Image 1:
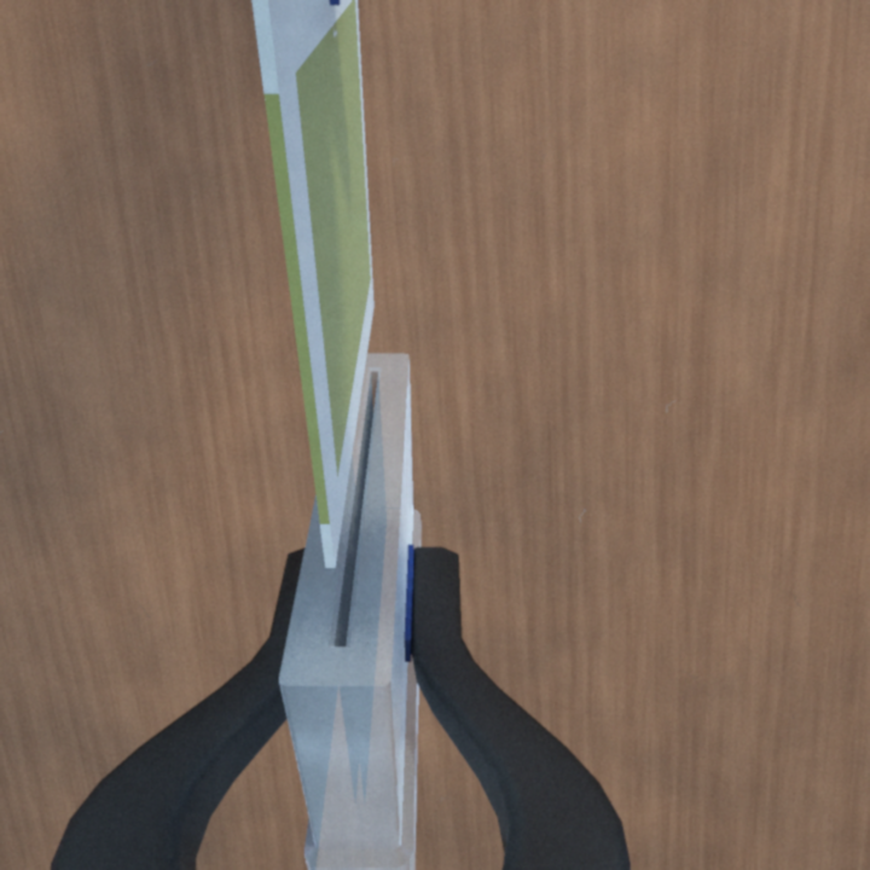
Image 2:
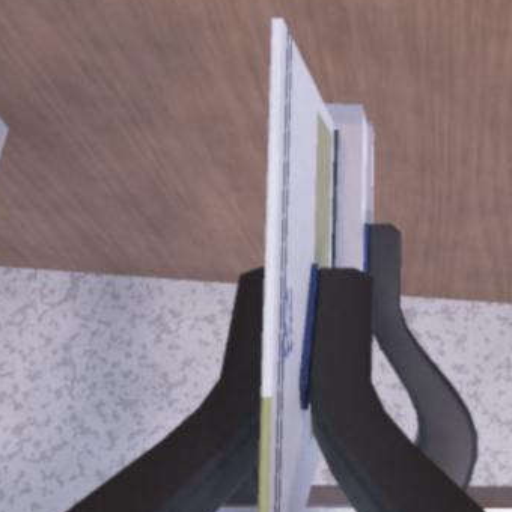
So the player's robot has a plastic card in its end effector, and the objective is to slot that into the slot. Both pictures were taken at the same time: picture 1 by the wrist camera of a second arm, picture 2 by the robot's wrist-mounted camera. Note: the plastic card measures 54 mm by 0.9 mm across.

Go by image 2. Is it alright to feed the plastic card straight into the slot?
Yes. It's lined up and straight, so guide it straight in.
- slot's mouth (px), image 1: (361, 475)
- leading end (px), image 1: (355, 406)
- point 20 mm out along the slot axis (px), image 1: (350, 344)
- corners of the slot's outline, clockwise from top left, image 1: (370, 372), (378, 372), (346, 635), (334, 635)
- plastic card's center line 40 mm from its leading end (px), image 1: (327, 46)
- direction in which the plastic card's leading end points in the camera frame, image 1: [0.00, 0.80, 0.60]
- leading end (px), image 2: (328, 271)
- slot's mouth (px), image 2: (331, 268)
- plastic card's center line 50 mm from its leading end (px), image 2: (304, 293)
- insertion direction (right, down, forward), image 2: [-0.02, 0.10, 0.99]
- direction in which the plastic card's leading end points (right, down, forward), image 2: [-0.03, 0.10, 0.99]
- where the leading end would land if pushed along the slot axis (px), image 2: (332, 268)
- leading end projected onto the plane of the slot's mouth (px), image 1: (361, 475)
